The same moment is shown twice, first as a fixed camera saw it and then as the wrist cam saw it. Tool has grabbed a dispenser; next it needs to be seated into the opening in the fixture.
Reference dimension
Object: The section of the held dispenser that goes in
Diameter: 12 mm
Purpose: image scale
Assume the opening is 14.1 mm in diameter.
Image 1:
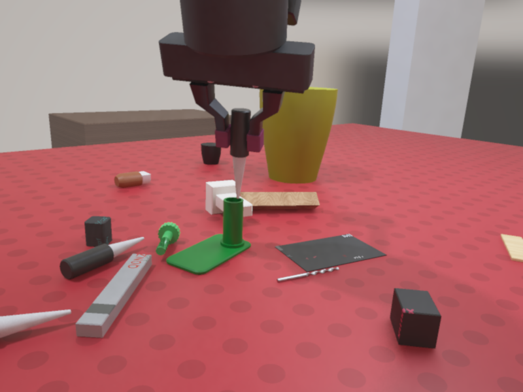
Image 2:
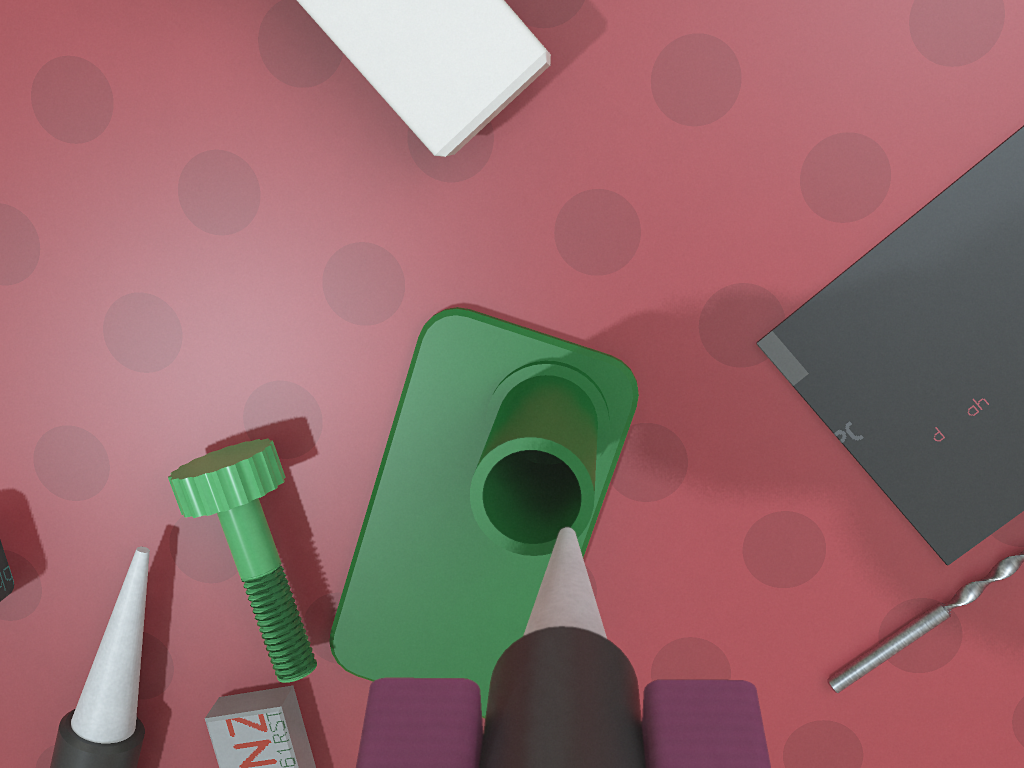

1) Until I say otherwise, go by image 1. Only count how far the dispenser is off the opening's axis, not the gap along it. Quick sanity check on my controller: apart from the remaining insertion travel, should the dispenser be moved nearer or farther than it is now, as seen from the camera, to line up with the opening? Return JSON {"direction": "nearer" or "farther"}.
{"direction": "farther"}

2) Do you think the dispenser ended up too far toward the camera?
Yes

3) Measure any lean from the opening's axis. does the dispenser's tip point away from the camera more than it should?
yes

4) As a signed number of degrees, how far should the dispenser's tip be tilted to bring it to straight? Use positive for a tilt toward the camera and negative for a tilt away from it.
+5°

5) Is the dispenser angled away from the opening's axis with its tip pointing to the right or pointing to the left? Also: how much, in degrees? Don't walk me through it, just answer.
0 degrees

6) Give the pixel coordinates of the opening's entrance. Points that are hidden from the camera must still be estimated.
[233, 199]

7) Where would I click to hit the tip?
[237, 197]

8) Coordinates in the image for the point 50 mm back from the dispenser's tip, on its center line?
[239, 141]

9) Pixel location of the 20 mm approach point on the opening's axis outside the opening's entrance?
[234, 177]

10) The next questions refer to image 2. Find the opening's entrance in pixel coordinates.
[531, 497]

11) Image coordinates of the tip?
[567, 535]

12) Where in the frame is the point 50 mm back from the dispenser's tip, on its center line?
[562, 756]

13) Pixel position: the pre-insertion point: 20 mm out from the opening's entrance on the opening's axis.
[520, 549]

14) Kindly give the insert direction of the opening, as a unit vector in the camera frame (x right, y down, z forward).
[0.09, -0.23, 0.97]

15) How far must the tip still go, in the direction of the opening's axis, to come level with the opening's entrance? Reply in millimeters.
3.5 mm

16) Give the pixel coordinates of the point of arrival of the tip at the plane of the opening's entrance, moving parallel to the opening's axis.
[568, 526]

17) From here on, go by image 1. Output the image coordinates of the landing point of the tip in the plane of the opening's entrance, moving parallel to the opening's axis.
[237, 201]
